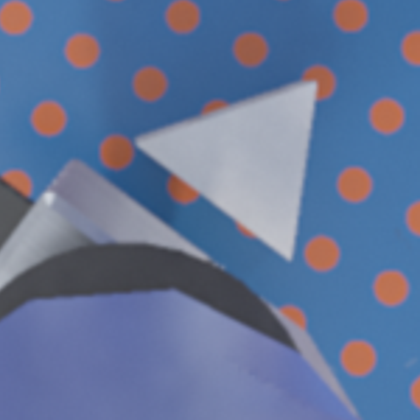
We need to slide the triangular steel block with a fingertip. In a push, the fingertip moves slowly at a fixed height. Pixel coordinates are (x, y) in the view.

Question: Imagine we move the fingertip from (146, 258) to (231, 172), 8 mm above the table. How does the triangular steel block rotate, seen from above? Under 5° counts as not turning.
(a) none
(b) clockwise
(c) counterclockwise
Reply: a
